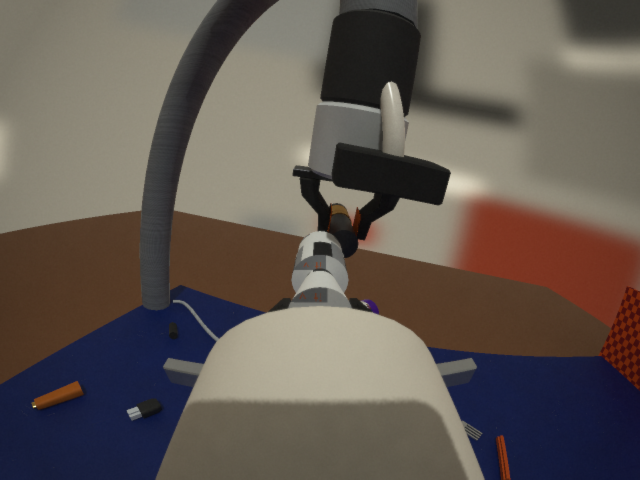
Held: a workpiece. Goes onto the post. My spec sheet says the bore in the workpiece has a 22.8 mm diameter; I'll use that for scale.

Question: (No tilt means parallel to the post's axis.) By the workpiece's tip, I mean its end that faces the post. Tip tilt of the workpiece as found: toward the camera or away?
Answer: As found, the tip is tilted 2° toward the camera.
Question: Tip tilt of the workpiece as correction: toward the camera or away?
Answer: As correction, the tip should be tilted 2° away from the camera.
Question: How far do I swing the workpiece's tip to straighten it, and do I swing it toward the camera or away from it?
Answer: 2°, away from the camera
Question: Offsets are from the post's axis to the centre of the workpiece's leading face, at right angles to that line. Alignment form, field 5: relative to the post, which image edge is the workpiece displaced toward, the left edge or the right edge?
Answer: Left edge
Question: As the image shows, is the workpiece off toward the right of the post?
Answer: No
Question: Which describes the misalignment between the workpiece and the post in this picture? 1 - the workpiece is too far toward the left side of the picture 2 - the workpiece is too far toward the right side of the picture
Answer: 1
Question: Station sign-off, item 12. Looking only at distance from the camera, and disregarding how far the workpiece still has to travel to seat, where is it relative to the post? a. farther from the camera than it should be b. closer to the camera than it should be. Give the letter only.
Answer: a
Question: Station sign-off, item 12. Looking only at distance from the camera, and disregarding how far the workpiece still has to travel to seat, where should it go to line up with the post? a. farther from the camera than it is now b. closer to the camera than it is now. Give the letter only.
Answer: b
